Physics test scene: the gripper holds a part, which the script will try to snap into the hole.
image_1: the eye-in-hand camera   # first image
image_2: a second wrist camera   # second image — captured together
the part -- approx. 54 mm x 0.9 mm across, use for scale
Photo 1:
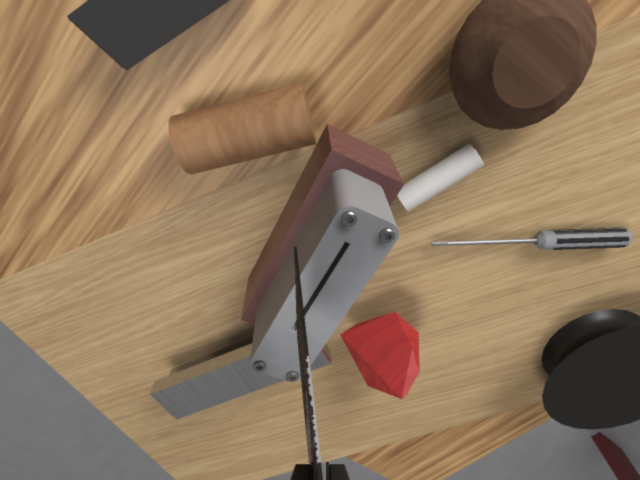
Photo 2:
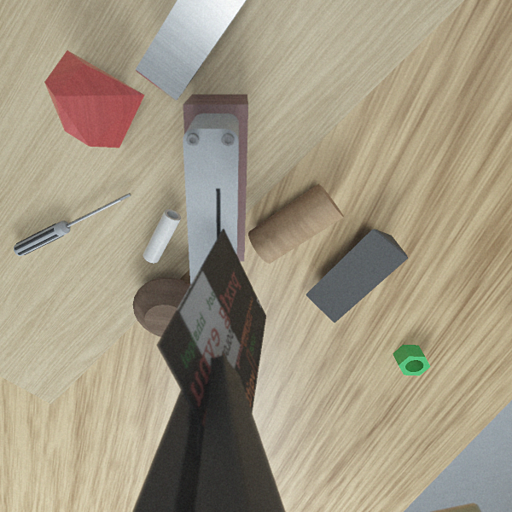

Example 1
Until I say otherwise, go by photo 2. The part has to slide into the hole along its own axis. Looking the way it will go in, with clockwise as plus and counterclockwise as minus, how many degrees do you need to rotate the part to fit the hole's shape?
+27°

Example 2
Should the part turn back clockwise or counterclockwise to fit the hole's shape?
clockwise

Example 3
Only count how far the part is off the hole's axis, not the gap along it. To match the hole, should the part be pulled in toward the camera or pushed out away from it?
Pulled in

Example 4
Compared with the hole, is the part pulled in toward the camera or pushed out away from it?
Pushed out

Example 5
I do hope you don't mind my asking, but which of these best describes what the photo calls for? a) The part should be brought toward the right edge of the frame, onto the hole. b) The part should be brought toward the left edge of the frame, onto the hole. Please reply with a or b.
b

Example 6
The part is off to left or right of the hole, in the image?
Right

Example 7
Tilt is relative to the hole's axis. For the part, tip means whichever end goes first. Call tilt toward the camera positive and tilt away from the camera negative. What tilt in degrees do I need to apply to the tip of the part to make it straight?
+8°

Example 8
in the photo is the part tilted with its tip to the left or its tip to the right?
right

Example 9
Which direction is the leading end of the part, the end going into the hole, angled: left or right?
right
